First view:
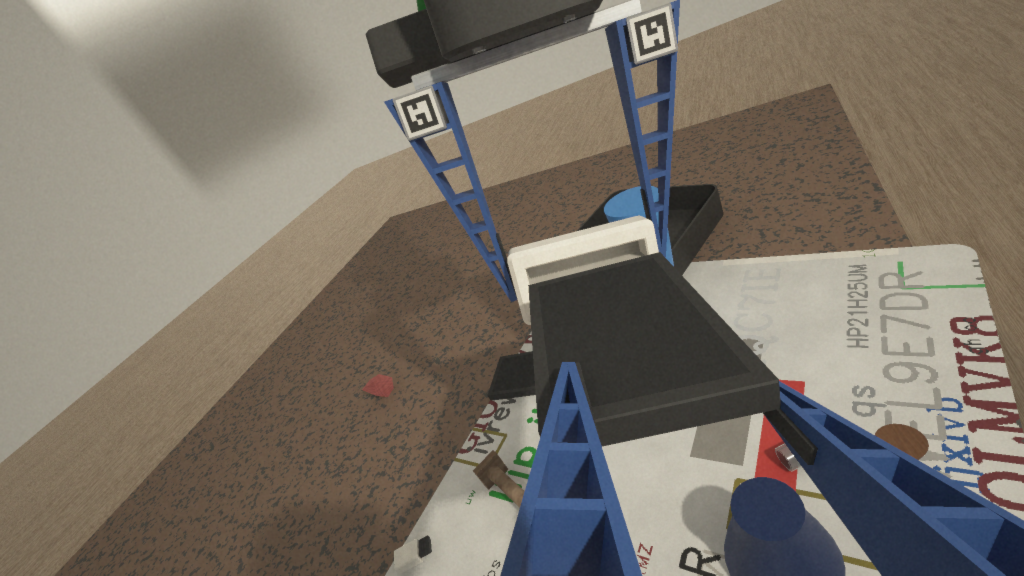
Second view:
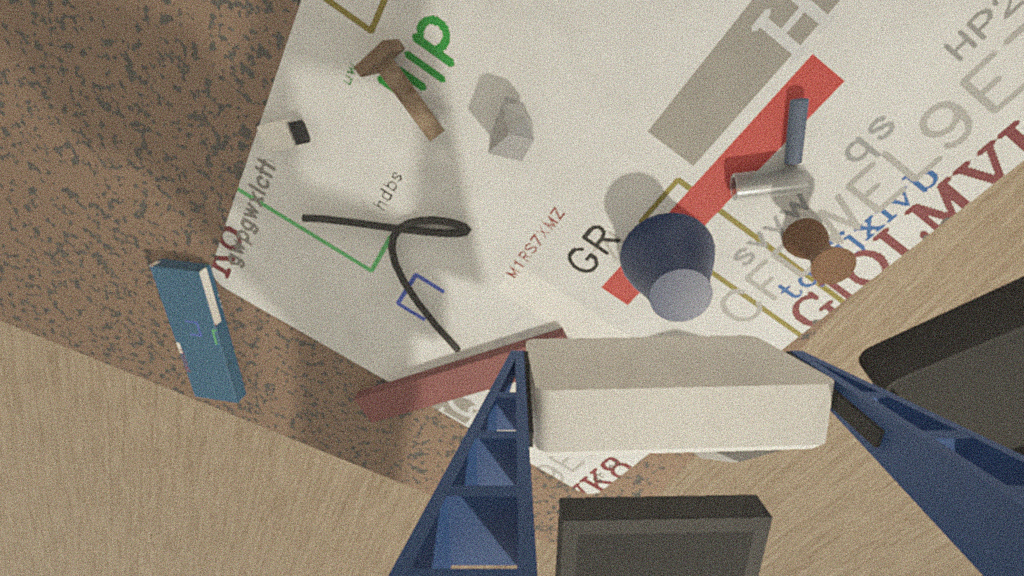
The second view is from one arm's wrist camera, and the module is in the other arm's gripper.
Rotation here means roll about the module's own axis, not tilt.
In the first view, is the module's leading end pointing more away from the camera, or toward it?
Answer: Away

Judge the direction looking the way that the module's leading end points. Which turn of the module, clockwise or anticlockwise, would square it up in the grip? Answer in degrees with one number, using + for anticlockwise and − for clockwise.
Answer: -16

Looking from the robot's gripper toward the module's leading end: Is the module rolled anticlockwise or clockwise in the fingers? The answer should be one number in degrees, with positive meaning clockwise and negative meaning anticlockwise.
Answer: -16

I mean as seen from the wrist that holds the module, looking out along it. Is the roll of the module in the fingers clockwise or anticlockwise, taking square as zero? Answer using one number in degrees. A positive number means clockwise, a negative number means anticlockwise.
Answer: -16
